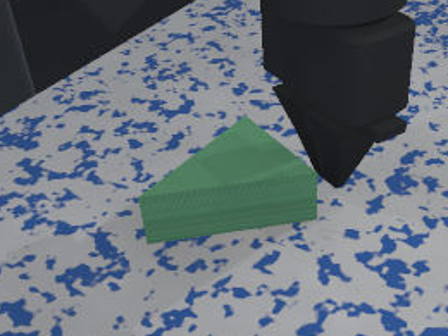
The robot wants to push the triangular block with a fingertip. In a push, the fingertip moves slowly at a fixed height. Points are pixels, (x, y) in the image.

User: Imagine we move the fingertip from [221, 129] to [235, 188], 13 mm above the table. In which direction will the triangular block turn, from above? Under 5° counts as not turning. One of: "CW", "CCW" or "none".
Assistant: CW
